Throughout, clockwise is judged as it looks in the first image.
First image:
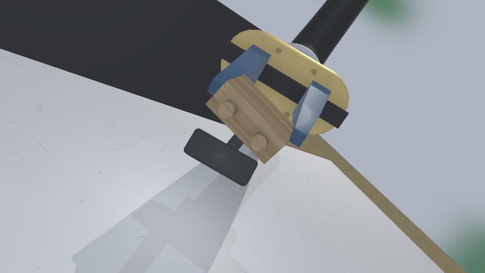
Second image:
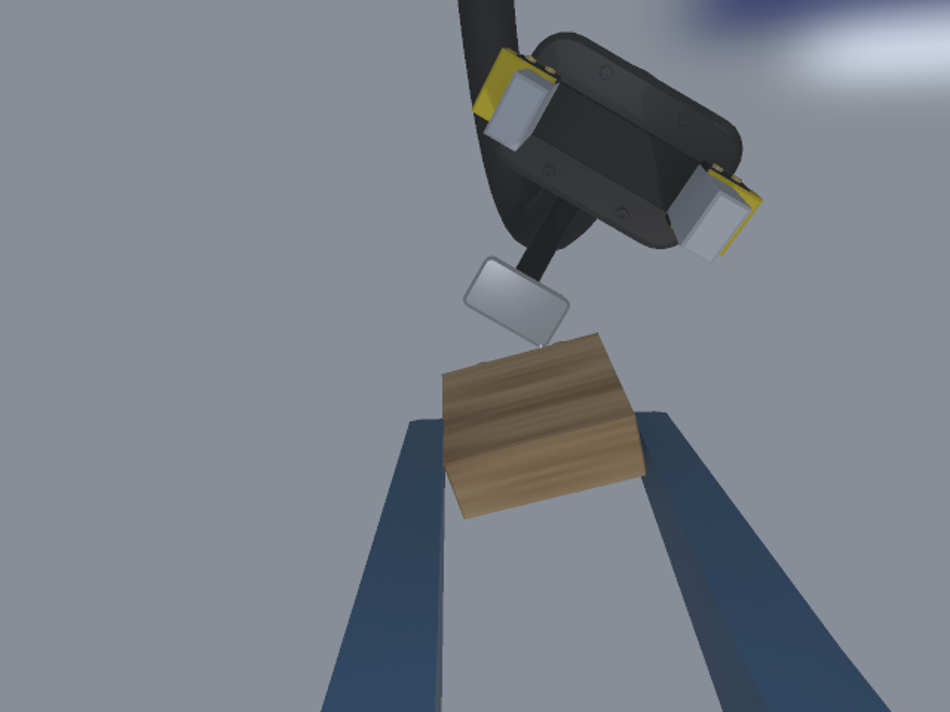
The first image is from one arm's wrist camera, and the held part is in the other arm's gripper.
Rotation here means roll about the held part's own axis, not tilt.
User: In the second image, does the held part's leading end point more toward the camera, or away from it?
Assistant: Away

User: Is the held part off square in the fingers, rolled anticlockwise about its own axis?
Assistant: No
